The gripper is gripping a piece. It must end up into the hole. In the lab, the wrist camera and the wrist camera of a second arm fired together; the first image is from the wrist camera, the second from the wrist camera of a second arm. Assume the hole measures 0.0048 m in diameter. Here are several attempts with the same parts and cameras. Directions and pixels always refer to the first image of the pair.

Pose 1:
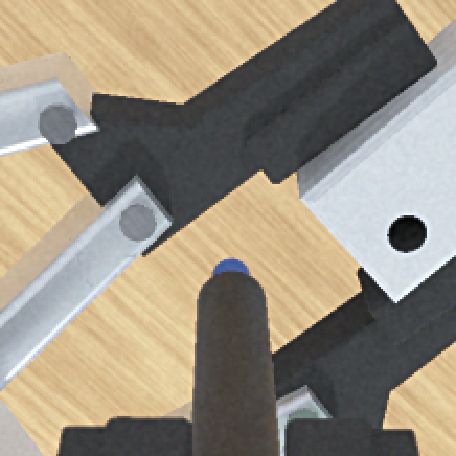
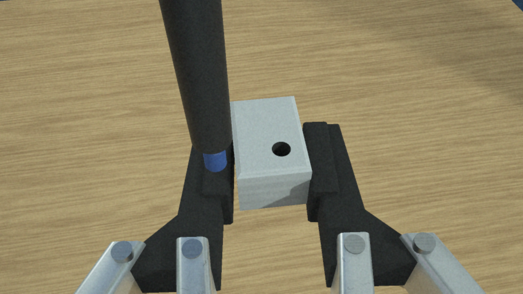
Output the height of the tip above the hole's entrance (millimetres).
16.4 mm

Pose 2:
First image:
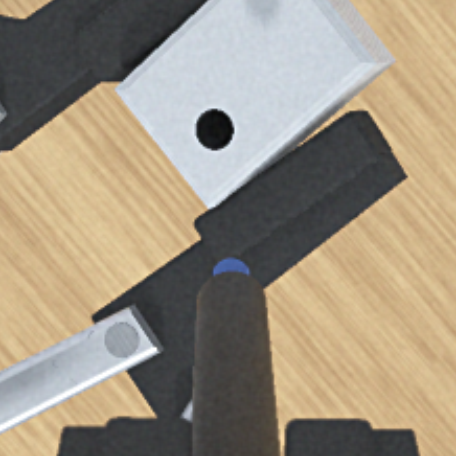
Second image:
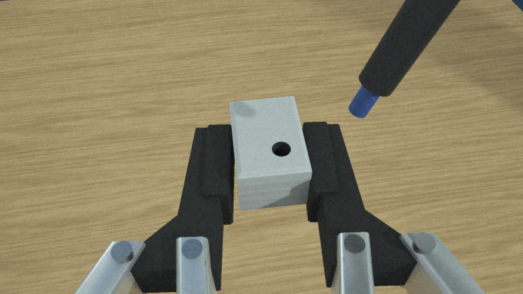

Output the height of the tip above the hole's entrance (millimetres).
16.3 mm

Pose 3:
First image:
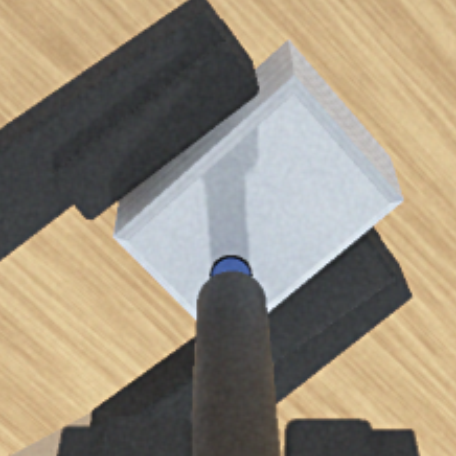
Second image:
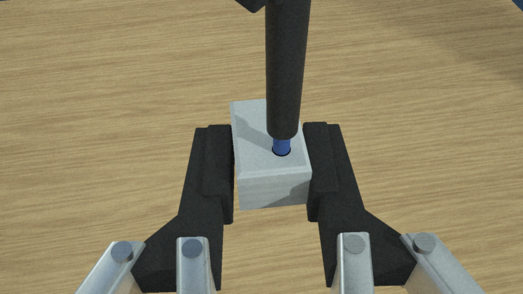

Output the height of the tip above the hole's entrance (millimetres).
0.2 mm

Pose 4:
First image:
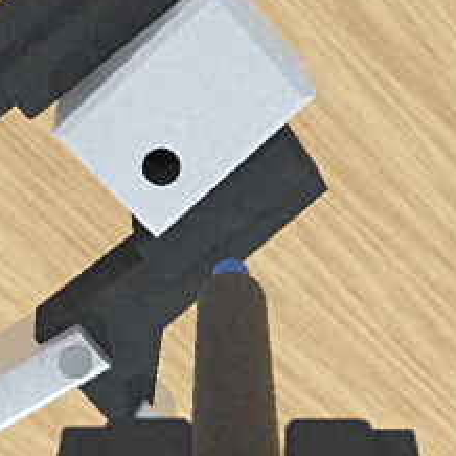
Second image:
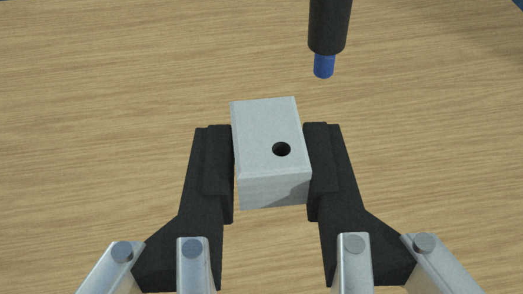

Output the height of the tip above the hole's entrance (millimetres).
22.2 mm

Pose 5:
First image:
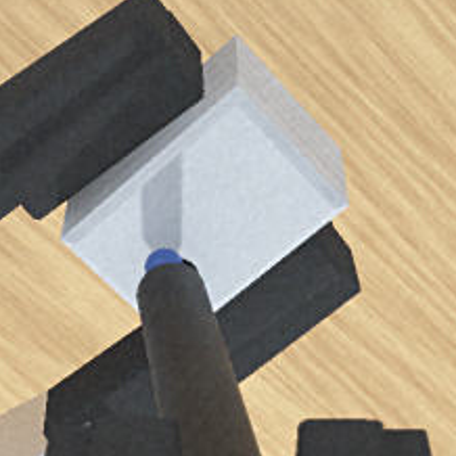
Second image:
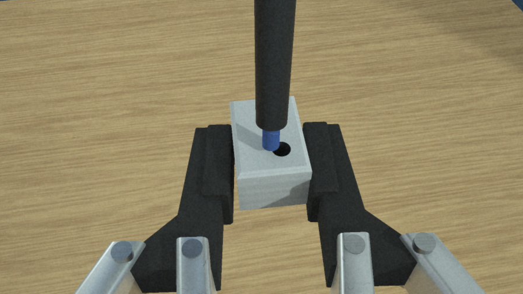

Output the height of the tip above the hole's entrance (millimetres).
1.4 mm
